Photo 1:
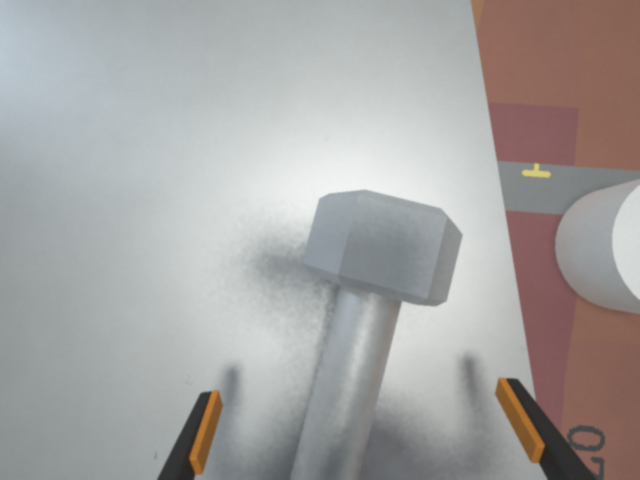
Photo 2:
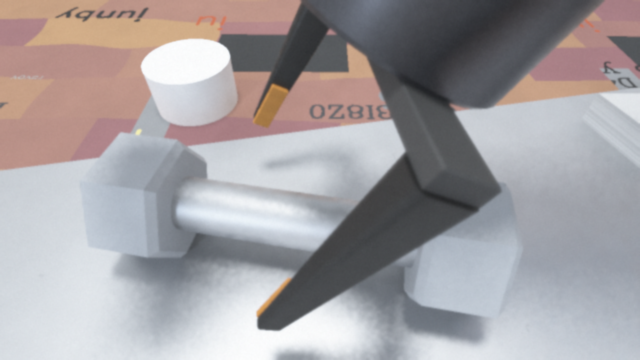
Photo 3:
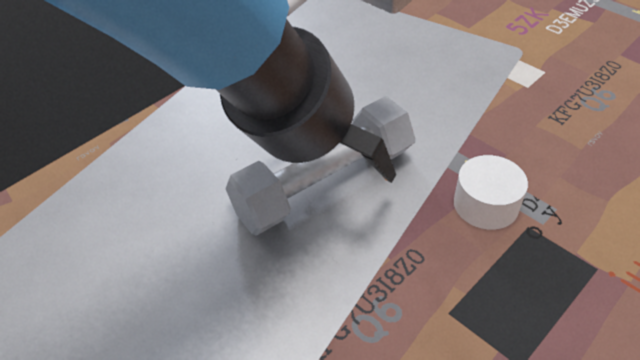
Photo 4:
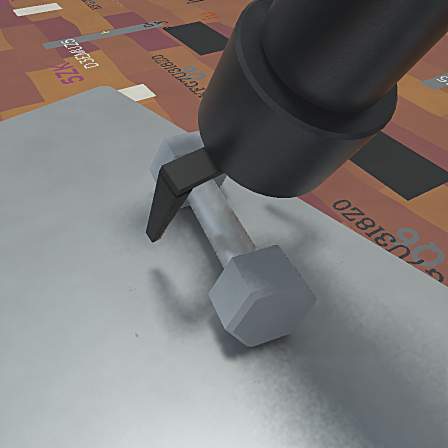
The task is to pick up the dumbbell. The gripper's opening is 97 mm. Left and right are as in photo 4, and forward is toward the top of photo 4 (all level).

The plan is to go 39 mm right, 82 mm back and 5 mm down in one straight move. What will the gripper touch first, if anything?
Nothing
